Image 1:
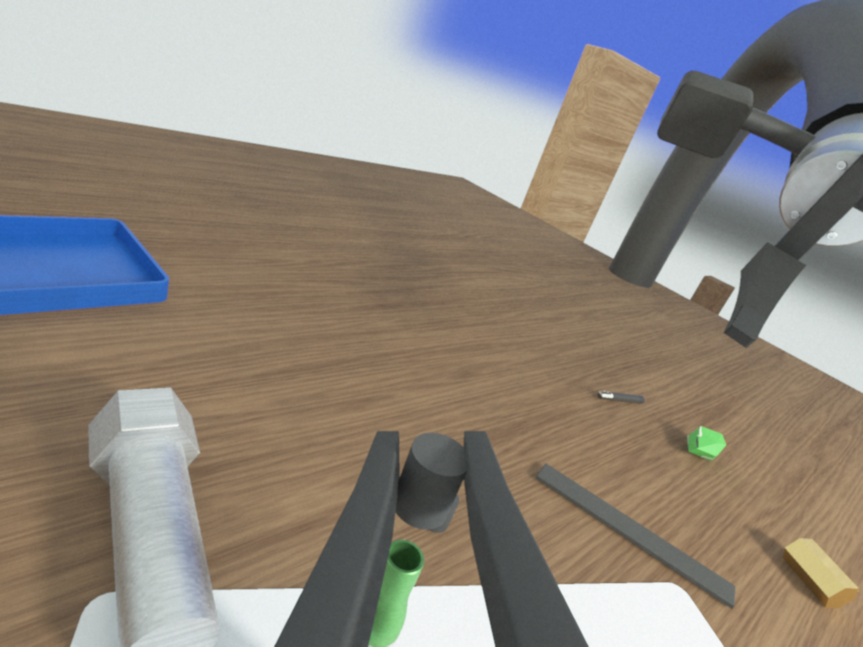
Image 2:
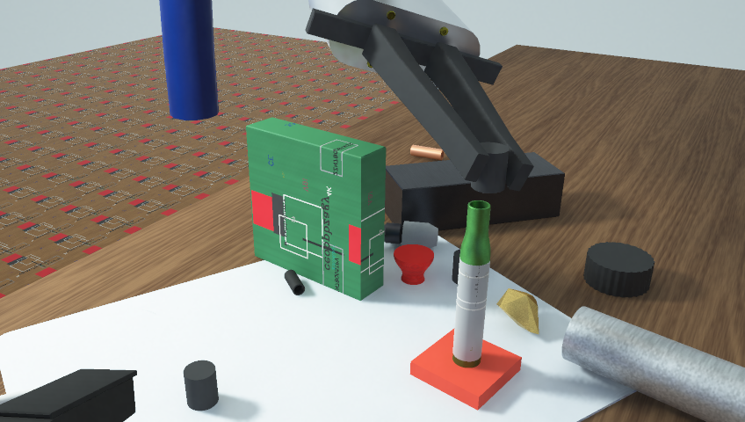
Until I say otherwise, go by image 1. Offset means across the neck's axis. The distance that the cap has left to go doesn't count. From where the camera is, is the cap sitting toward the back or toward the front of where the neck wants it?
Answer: back
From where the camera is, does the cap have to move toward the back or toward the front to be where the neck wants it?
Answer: front
